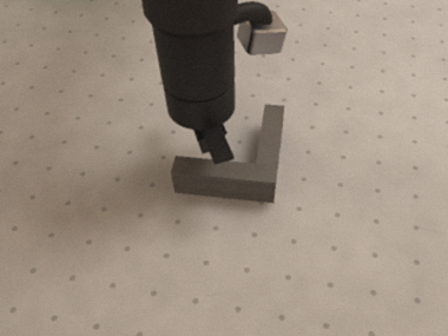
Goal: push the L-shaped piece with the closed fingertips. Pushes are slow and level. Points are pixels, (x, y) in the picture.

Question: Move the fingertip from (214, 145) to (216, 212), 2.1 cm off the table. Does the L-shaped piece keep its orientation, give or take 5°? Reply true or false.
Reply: false
